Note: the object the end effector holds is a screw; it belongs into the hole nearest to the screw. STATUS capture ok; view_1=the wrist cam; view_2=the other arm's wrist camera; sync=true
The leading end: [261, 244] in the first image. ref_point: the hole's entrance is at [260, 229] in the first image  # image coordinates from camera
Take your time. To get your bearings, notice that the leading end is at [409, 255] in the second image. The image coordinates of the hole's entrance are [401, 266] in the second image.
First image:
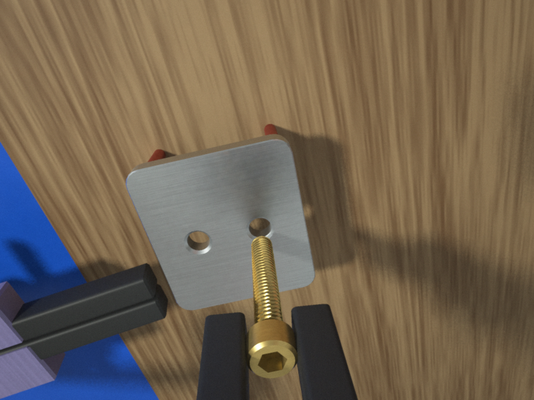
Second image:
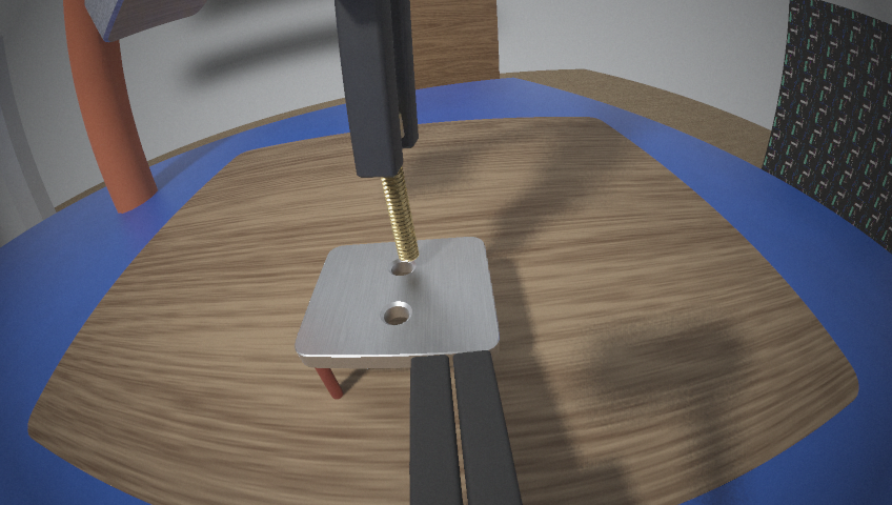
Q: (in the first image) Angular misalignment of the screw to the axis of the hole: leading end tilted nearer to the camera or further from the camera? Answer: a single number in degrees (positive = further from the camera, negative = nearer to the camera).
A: 2

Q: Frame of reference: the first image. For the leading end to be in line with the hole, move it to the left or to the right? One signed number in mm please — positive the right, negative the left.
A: 0.0

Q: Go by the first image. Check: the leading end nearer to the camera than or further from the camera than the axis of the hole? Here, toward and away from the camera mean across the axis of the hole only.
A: further

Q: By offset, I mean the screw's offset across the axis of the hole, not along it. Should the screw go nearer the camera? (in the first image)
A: Yes
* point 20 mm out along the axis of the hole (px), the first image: [263, 260]
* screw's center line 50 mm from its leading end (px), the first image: [271, 351]
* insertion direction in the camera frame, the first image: [-0.06, -0.45, 0.89]
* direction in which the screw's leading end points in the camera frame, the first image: [-0.06, -0.41, 0.91]
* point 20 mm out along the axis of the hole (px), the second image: [393, 222]
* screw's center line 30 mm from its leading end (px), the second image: [393, 182]
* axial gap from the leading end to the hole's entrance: 5.2 mm
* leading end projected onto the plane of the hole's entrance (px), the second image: [410, 266]
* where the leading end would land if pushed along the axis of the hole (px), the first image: [261, 237]

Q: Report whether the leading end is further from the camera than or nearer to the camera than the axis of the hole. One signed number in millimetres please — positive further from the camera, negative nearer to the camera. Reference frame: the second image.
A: -1.1

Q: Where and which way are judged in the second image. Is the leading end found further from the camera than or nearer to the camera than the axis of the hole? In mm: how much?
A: nearer, 1.1 mm
